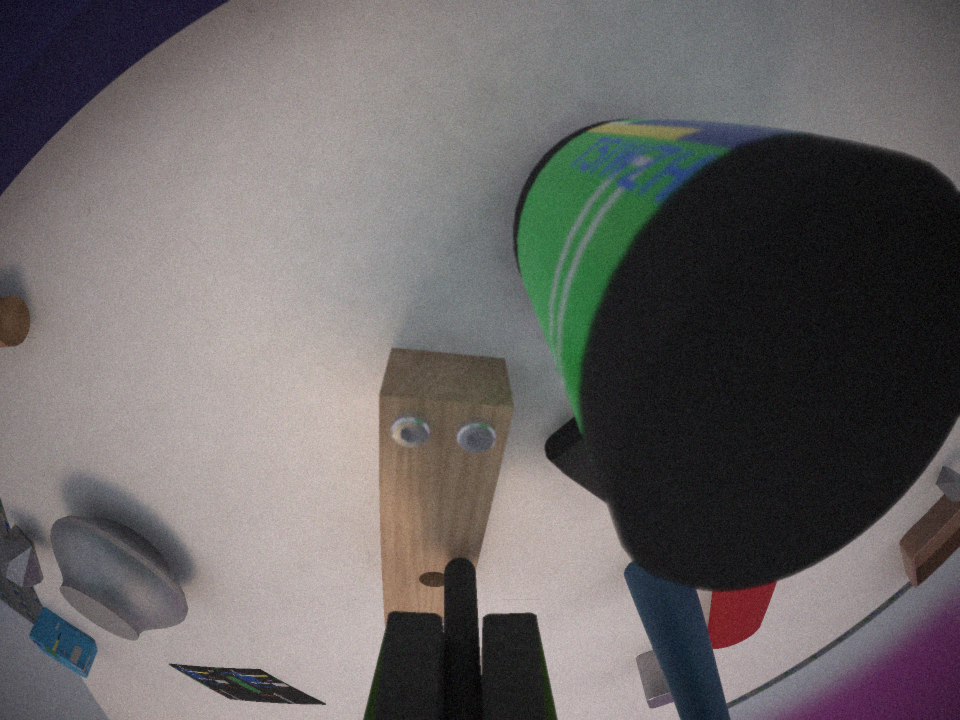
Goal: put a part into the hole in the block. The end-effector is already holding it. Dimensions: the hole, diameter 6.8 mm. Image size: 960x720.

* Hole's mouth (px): [434, 579]
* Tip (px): [459, 560]
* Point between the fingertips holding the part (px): [463, 637]
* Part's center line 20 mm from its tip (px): [461, 645]
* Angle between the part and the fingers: 2°
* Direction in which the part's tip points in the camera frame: [-0.04, -0.51, 0.86]

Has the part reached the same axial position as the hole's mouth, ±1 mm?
Yes
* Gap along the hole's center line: 0.1 mm
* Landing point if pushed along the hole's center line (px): [459, 559]

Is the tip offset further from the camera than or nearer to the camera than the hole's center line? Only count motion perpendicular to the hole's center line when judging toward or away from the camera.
Nearer

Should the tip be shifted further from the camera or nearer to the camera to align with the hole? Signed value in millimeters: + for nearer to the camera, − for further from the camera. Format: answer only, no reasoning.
-8.4

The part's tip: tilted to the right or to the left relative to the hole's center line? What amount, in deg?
0°

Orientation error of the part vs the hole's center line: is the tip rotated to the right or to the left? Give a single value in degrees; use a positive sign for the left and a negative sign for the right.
0
